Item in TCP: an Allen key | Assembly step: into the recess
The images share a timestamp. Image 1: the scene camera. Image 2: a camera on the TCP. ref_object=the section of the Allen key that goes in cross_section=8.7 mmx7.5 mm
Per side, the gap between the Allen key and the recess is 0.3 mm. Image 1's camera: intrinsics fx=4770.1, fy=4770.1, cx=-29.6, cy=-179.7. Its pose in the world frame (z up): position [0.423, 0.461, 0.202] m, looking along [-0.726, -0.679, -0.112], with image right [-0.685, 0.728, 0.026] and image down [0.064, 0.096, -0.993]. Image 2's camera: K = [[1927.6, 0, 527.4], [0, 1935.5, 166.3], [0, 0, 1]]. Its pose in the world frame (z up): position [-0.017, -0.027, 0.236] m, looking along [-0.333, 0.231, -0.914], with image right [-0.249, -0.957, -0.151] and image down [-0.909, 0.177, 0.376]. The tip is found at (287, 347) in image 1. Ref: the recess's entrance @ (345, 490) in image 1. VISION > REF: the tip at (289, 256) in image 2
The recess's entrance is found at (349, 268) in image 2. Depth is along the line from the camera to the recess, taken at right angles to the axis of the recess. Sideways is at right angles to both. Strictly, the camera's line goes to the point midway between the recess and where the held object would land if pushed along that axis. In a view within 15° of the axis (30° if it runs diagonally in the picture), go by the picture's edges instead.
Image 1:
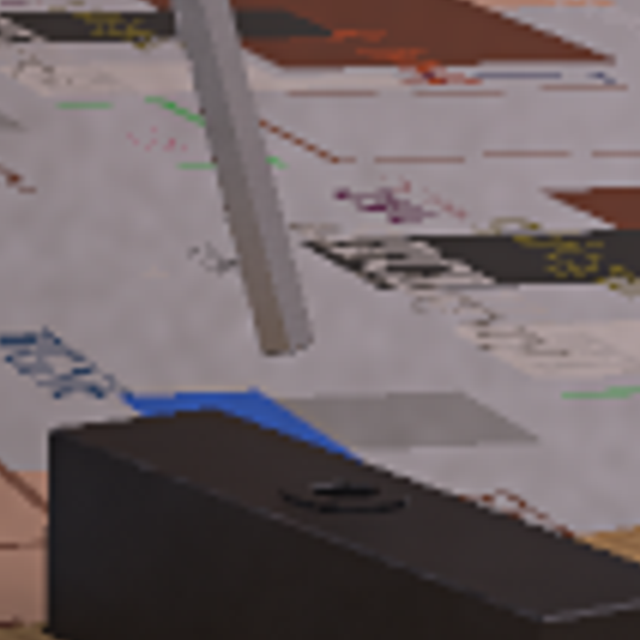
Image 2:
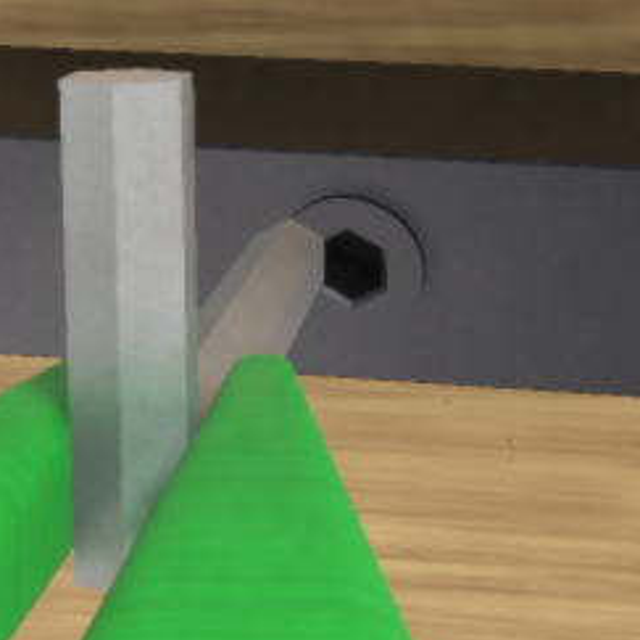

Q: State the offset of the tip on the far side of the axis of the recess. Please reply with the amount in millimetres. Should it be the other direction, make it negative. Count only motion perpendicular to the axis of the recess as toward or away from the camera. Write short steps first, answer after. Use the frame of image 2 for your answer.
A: Image 2: tip at (289, 256), recess at (349, 268)
Image 1: tip at (287, 347), recess at (345, 490)
Let g be the gap along the axis, d the offset away from image 2's camera, and s the offset to the right in image 2
s ≈ -6.5 mm
In image 2 it looks 1.9 mm out along the axis: 0.48 g + 0.87 d + 0.03 s = 1.9
In image 1 it looks 19.4 mm out along the axis: 0.97 g + 0.03 d + 0.24 s = 19.4
Solving: g = 21.9 mm, d = -9.7 mm
=> -9.7

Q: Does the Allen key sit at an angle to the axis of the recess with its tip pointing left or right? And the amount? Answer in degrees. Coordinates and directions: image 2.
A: left, 1 degree

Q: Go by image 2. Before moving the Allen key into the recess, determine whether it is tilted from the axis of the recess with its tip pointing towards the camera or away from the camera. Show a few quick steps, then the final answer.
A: If it were straight, the Allen key would be seen about 29° from end-on
It's seen about 14° from end-on
Its back end leans 29 - 14 = 15° towards the camera, so its tip points away from the camera
=> away

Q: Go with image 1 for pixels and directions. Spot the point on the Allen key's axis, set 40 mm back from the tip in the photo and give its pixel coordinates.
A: (218, 74)

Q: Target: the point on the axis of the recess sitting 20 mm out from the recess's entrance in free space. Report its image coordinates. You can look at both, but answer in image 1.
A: (350, 352)

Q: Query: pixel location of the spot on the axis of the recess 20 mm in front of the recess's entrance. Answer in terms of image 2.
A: (306, 345)

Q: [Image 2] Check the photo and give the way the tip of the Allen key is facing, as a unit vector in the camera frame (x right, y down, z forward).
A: [0.00, -0.16, 0.99]

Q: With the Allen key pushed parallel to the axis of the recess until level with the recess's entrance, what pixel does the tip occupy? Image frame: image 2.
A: (338, 178)

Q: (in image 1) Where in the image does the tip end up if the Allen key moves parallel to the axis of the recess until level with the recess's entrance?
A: (282, 500)
